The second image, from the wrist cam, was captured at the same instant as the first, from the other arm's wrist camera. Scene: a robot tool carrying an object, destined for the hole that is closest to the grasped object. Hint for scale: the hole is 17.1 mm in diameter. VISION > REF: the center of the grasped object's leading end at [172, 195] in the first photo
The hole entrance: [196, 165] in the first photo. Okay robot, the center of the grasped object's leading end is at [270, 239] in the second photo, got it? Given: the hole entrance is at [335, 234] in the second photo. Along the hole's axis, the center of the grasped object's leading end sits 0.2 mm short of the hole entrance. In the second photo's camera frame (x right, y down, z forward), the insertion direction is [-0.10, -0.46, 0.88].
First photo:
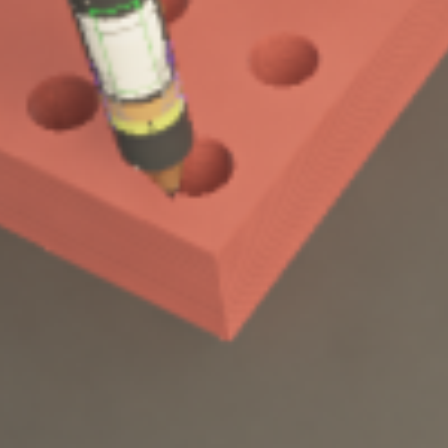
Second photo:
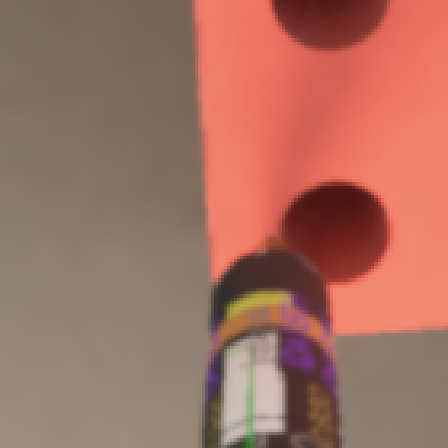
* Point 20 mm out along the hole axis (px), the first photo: [186, 106]
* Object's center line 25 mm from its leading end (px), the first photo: [152, 127]
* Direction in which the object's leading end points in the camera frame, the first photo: [0.03, 0.44, 0.90]
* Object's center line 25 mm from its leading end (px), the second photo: [271, 317]
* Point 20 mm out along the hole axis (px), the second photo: [352, 293]
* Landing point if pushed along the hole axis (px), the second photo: [270, 239]
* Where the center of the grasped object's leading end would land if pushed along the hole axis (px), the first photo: [172, 196]
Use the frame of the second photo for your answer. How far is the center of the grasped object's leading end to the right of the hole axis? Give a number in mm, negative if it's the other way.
-9.6
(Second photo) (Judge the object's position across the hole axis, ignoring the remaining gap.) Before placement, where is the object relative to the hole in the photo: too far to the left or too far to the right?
It's too far to the left.
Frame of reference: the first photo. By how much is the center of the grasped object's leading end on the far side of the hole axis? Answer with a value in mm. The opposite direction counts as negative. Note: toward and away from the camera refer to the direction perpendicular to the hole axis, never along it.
-7.3
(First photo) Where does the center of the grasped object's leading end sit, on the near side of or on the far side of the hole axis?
Near side
